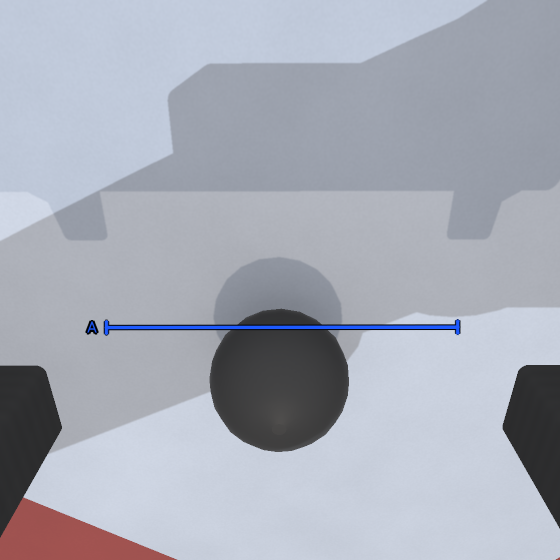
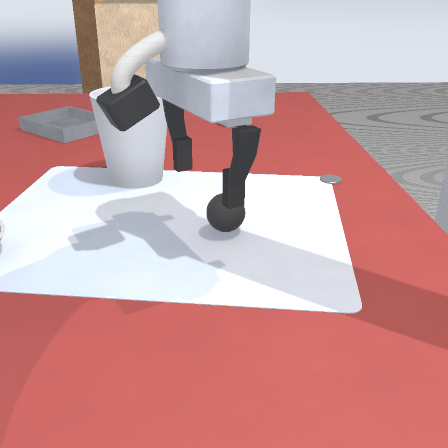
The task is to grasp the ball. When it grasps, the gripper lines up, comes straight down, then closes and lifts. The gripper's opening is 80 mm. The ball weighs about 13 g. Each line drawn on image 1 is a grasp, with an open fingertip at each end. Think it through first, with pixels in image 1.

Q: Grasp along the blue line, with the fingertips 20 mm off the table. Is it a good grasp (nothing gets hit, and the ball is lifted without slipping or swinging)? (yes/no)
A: Open fingertips: [106, 327] and [457, 327]
Way in: clear.
The fingers overlap it by 10 mm from their tips.
They meet a corner or a slope.
That's too steep for friction to hold.
Answer: no
